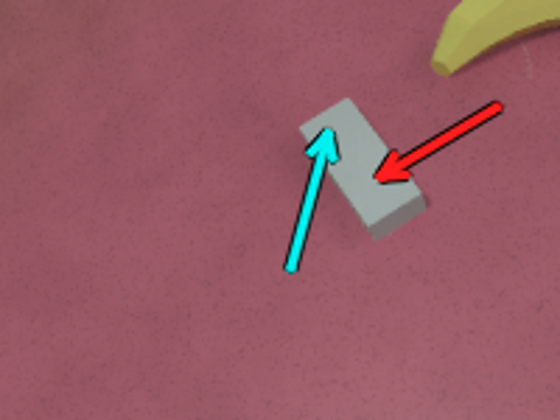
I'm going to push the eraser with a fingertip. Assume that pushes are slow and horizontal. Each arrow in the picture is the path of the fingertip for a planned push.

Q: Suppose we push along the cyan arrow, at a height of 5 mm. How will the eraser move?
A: It slides, and turns clockwise by about 25° (seen from above).
